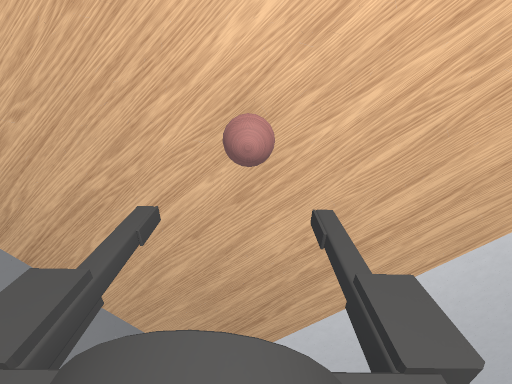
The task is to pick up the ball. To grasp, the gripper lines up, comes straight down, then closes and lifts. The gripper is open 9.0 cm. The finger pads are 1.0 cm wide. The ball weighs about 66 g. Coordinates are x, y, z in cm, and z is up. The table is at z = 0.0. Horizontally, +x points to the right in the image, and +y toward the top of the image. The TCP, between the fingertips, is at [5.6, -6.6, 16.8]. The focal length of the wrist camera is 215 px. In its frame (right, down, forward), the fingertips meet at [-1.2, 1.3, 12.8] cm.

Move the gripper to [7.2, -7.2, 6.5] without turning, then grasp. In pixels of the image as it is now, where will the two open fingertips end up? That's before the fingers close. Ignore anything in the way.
[216, 165] and [302, 167]

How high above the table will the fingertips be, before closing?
6.5 cm

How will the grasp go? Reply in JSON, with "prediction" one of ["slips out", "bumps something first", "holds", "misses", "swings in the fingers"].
{"prediction": "misses"}

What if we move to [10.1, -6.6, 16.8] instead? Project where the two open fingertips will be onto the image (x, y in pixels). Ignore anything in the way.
[235, 213] and [386, 216]

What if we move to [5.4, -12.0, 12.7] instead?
[188, 240] and [291, 242]

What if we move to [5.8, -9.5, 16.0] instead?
[175, 242] and [305, 245]

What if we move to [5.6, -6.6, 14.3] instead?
[174, 193] and [302, 196]

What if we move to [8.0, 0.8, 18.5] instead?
[165, 66] and [407, 74]

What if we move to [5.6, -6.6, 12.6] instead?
[181, 183] and [298, 186]

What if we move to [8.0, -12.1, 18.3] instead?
[204, 298] and [343, 300]

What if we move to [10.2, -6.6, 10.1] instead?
[242, 172] and [345, 174]
